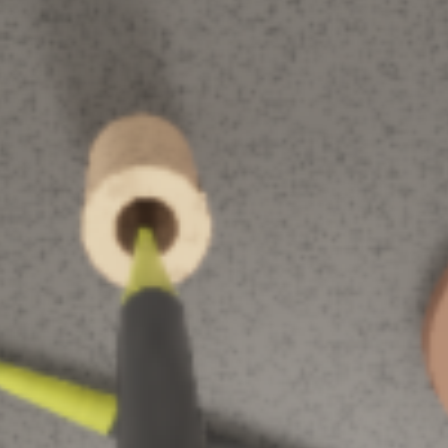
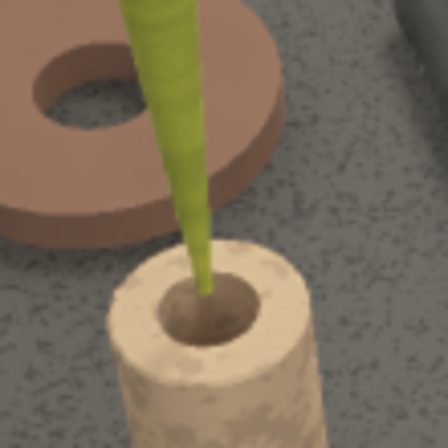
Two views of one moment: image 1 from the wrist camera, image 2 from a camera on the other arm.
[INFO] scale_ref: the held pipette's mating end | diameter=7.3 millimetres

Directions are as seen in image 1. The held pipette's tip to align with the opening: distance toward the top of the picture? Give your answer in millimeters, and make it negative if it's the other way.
-0.1
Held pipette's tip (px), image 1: (145, 232)
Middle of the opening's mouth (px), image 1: (146, 228)
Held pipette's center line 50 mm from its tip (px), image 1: (153, 340)
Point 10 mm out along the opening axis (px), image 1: (147, 245)
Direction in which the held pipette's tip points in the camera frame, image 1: [-0.04, -0.26, 0.97]
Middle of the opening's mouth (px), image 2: (208, 309)
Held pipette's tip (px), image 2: (205, 288)
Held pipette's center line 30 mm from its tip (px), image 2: (165, 44)
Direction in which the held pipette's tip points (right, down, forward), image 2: [0.01, 0.72, 0.70]
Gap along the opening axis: 3.1 mm
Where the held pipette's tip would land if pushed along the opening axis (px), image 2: (209, 311)
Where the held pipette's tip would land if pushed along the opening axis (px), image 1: (144, 227)
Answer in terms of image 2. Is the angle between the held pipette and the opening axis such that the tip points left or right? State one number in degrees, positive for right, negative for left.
0
